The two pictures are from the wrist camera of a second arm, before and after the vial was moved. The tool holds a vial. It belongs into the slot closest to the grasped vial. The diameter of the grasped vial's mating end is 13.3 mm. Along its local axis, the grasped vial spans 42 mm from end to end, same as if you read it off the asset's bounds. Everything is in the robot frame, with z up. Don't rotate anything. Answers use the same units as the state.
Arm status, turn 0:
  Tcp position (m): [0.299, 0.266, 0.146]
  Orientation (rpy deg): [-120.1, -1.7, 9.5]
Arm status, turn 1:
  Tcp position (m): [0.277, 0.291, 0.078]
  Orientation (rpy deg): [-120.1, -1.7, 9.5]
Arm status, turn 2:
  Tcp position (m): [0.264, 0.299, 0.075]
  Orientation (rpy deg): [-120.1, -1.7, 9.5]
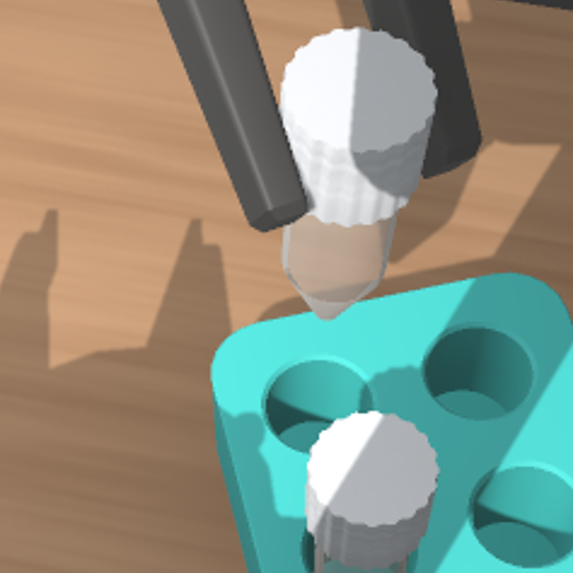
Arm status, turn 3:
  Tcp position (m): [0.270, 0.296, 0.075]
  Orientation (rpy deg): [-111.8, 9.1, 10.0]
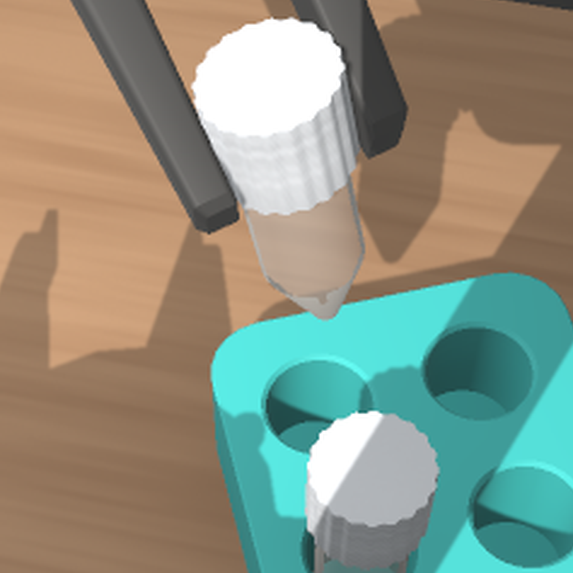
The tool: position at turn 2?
[0.264, 0.299, 0.075]
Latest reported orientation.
[-111.8, 9.1, 10.0]
